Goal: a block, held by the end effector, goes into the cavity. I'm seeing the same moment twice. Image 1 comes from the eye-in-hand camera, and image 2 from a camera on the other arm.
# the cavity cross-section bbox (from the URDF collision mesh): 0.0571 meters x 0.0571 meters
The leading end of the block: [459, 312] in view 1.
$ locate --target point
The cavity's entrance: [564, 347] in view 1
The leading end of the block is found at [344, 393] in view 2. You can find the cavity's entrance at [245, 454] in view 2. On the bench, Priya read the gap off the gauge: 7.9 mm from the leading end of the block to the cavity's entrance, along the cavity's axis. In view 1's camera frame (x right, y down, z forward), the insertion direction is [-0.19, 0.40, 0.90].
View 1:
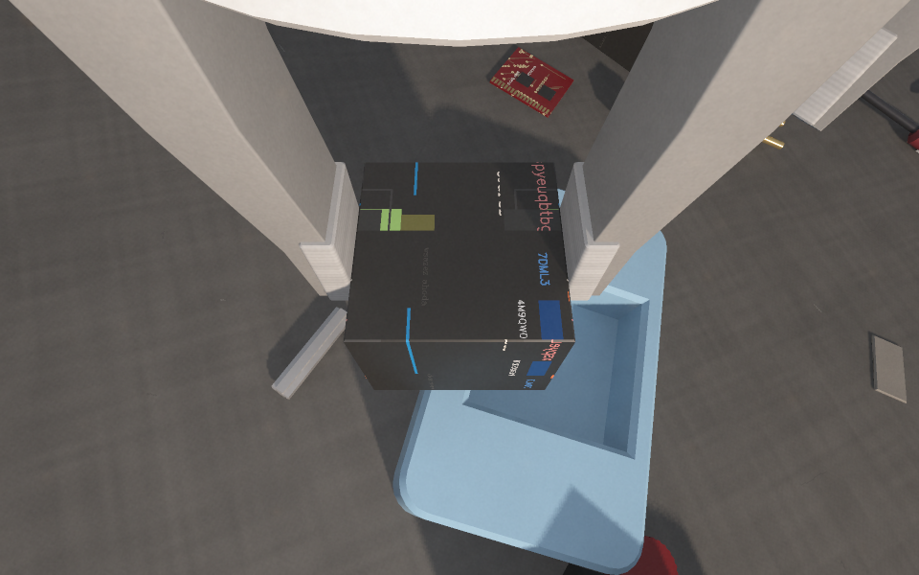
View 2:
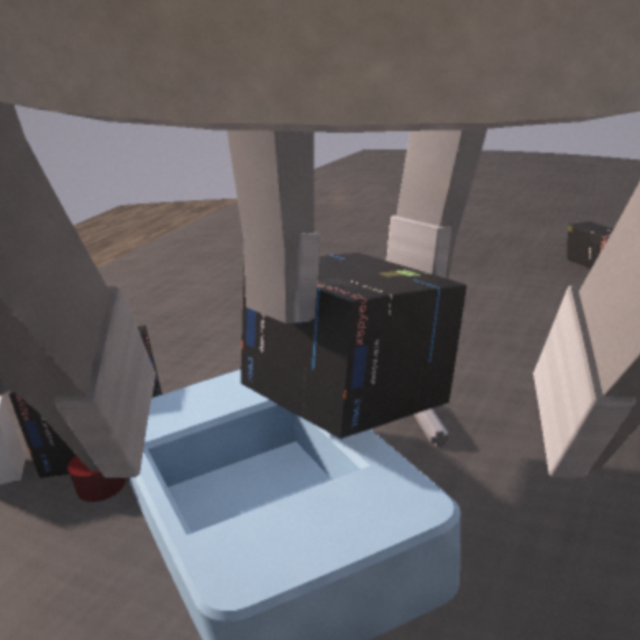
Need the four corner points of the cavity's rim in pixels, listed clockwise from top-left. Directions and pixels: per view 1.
[506, 254], [644, 302], [629, 451], [468, 400]
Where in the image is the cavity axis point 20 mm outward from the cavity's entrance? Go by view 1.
[589, 329]
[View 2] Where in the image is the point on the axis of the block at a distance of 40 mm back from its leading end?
[354, 282]
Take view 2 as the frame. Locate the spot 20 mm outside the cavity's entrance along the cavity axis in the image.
[235, 401]
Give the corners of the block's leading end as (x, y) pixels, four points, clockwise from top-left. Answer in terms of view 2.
[240, 384], [348, 358], [449, 403], [340, 440]
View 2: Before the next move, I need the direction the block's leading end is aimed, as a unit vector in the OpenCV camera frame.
[-0.08, 0.88, 0.47]
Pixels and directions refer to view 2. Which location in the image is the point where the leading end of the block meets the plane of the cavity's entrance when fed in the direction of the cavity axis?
[346, 413]
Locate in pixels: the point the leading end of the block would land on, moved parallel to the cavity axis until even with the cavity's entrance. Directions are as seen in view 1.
[455, 320]
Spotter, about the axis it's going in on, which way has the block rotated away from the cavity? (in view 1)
Counterclockwise
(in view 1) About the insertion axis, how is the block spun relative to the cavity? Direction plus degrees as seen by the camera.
CCW 15°
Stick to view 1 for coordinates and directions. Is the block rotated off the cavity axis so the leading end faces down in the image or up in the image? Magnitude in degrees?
down, 3 deg
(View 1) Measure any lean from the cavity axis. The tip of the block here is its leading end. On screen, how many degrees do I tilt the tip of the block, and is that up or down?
3°, up
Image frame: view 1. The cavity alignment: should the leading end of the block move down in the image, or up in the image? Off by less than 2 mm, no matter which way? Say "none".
down
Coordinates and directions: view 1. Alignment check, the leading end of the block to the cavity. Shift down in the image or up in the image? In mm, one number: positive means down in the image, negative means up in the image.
7
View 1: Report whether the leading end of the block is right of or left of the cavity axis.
left
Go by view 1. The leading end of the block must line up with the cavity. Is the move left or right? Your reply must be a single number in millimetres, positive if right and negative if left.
40
